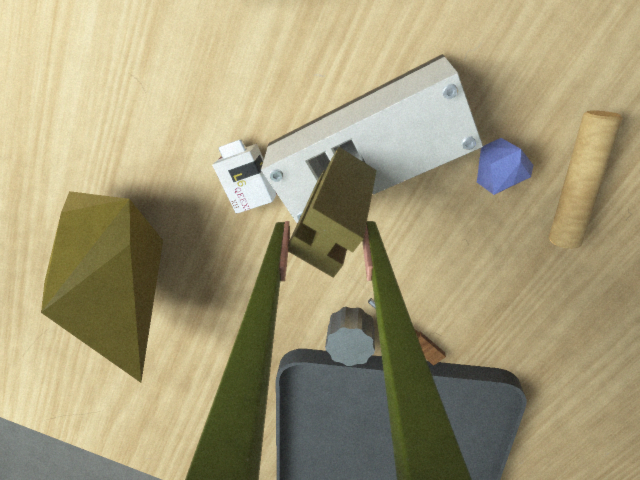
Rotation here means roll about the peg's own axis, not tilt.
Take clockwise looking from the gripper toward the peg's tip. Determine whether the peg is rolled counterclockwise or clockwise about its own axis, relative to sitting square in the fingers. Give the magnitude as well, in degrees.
Clockwise, 31°

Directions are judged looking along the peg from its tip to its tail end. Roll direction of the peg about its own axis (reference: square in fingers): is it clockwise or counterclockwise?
Counterclockwise

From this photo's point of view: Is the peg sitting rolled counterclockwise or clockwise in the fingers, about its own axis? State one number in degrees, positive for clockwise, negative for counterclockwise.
31
